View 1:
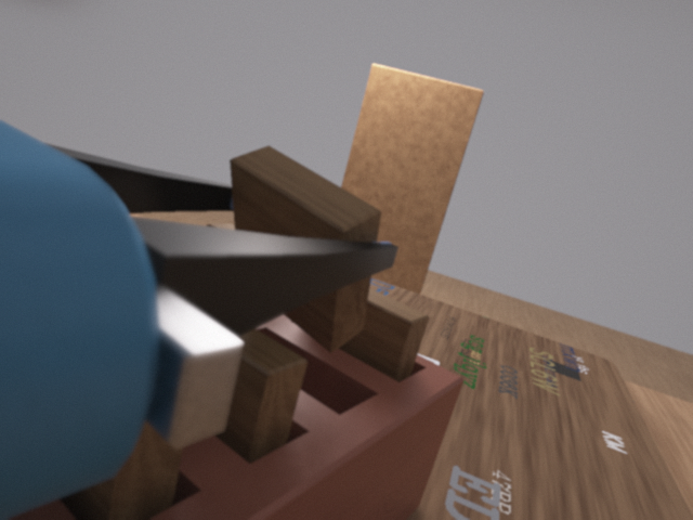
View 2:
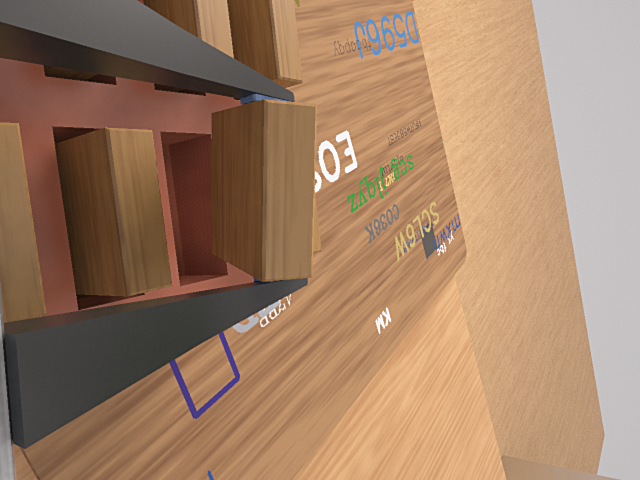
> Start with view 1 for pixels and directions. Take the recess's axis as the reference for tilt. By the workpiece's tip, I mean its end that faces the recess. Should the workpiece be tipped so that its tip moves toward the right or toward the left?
Its tip should move toward the left.
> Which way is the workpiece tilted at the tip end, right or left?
Right
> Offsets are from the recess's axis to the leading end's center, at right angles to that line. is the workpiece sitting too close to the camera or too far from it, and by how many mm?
too far from the camera, 3 mm
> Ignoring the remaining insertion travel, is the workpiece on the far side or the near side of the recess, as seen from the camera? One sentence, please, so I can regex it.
It is on the far side.
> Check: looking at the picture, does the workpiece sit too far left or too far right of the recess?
Too far left
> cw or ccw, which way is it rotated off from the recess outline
cw
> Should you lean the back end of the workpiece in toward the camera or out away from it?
away
